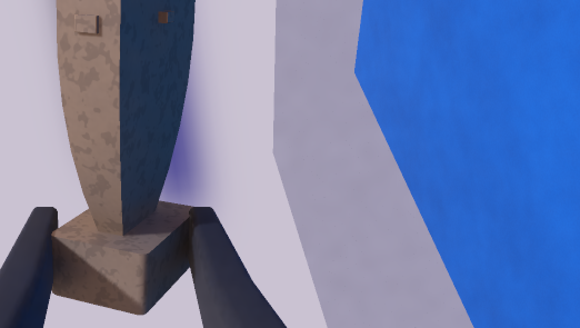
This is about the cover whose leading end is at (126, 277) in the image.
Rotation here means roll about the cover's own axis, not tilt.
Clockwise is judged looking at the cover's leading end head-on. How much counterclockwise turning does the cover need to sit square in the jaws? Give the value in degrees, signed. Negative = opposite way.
-25

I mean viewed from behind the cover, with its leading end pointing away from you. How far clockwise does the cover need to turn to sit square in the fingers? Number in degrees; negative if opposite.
-25

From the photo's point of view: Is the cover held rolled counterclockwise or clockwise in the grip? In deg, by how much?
clockwise, 25 deg

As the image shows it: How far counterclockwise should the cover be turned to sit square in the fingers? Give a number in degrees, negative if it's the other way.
25
